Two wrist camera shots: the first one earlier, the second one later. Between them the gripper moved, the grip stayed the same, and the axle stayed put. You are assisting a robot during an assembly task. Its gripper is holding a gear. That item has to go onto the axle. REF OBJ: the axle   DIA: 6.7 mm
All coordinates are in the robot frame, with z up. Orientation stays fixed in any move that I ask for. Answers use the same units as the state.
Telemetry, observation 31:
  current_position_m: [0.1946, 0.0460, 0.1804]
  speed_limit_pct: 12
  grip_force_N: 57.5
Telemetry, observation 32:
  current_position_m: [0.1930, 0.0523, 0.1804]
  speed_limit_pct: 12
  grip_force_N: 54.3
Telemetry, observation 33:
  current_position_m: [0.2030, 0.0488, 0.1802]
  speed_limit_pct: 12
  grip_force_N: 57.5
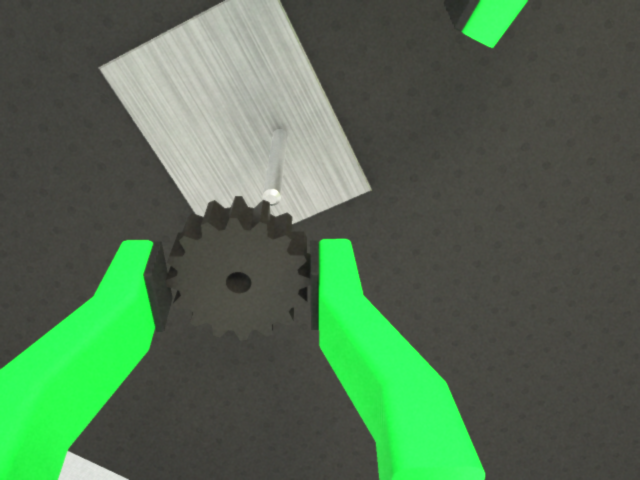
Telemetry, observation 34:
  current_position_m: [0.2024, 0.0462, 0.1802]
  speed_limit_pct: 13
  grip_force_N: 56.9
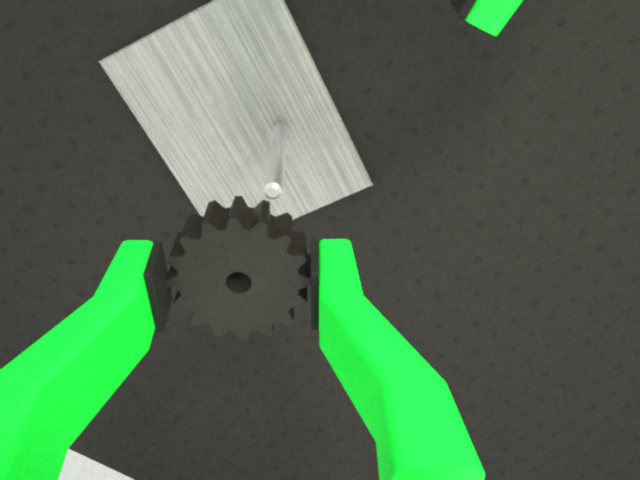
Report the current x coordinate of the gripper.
0.2024

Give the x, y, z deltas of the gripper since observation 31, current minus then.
[0.0078, 0.0002, -0.0002]

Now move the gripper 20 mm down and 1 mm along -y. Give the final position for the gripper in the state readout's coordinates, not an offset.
[0.2024, 0.0452, 0.1602]

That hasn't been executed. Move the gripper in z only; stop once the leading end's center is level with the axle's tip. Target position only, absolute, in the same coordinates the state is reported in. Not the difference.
[0.2024, 0.0462, 0.1353]
